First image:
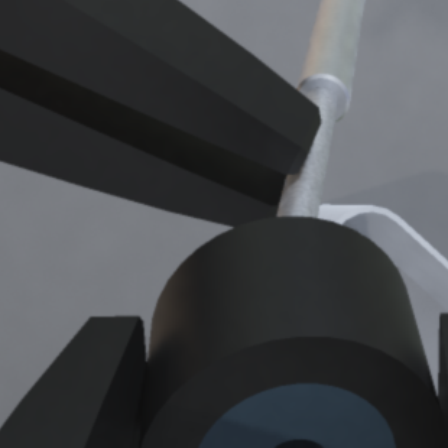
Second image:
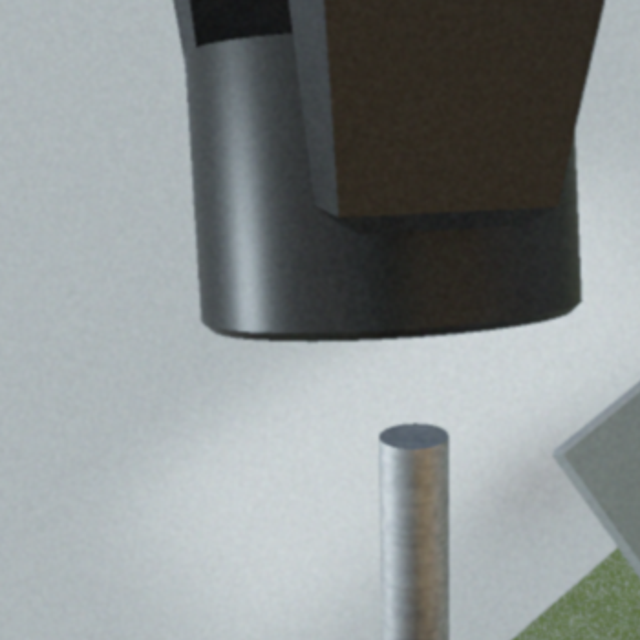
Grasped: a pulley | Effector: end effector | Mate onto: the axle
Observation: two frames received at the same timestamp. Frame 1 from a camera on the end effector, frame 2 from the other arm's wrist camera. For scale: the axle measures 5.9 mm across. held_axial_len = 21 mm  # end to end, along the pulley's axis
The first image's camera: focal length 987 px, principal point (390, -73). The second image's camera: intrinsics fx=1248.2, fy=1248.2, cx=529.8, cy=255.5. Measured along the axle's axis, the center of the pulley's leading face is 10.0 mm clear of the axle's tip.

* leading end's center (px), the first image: (282, 326)
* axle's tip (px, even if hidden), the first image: (283, 282)
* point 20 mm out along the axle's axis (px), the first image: (260, 392)
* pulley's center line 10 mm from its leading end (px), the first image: (288, 386)
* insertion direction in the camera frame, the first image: [0.02, -0.25, 0.97]
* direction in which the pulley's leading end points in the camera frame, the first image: [-0.16, -0.27, 0.95]
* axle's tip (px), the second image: (413, 435)
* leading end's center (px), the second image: (395, 317)
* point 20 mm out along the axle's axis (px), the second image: (411, 198)
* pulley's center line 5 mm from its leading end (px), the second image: (392, 255)
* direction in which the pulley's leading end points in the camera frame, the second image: [0.04, 1.00, 0.07]
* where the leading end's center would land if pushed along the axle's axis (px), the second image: (397, 432)
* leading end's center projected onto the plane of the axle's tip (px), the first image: (292, 276)
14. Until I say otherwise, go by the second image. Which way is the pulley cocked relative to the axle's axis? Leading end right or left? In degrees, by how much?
right, 2 deg
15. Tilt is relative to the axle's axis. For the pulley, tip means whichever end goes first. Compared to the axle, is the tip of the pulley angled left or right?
Right.
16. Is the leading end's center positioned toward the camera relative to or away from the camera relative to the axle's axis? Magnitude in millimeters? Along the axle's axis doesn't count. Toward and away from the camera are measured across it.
away, 0.8 mm
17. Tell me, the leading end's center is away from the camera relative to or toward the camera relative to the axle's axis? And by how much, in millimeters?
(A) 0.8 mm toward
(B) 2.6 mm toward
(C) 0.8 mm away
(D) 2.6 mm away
C
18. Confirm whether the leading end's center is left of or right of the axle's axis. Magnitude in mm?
left, 1.4 mm
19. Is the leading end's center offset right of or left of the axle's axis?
left
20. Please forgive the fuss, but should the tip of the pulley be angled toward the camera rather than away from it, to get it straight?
No
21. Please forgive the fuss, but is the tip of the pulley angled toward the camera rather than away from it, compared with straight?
Yes
